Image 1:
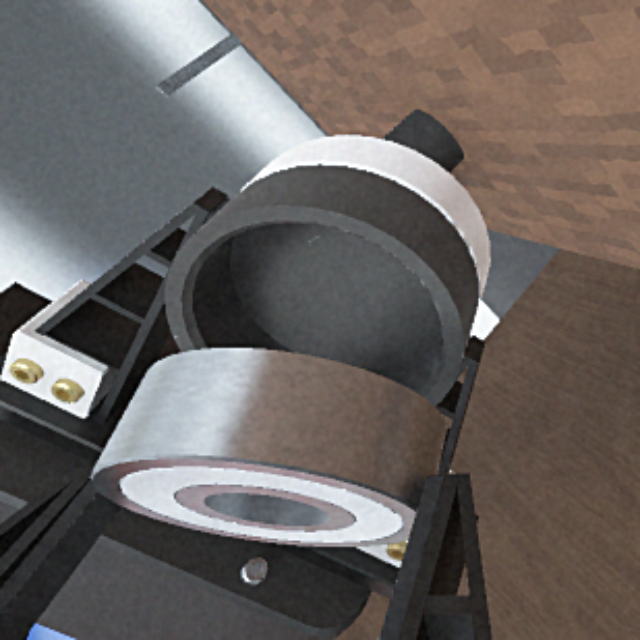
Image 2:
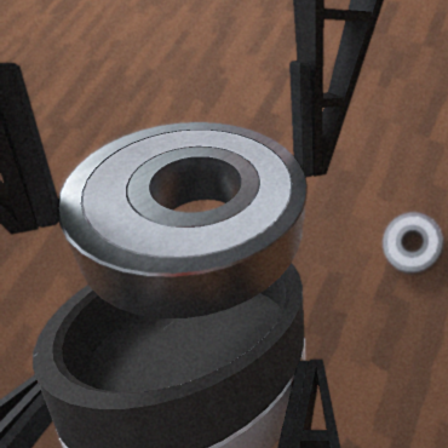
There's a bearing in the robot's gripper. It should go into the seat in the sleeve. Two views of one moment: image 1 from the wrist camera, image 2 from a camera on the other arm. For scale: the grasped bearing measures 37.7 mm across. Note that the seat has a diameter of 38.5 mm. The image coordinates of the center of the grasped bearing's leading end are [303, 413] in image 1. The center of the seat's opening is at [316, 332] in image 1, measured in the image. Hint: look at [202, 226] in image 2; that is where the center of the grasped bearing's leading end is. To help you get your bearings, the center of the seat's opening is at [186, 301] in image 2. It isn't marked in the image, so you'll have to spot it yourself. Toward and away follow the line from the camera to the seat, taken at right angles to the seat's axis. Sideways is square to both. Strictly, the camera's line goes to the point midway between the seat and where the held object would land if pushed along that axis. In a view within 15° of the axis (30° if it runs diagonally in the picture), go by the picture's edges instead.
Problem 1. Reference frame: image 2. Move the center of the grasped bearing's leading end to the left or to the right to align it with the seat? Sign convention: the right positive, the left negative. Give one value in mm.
-4.8
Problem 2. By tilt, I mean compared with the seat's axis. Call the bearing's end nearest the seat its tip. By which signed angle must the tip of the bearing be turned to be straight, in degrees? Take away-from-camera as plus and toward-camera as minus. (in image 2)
-21°
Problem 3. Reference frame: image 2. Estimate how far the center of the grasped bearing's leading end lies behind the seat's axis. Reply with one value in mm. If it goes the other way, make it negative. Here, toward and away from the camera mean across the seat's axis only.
0.6
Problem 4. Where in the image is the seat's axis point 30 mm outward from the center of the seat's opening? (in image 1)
[202, 518]
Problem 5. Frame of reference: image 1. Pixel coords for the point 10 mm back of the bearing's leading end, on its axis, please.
[273, 496]
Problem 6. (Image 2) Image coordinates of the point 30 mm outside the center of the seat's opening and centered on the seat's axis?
[160, 158]
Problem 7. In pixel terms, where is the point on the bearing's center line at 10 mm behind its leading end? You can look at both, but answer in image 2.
[198, 188]
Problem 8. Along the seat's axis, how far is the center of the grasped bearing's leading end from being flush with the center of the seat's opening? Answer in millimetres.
15.5 mm
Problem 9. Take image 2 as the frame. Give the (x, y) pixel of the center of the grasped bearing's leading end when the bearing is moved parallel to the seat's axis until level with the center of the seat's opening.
[211, 292]
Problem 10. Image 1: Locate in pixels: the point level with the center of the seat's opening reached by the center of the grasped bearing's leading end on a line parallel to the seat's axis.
[347, 331]
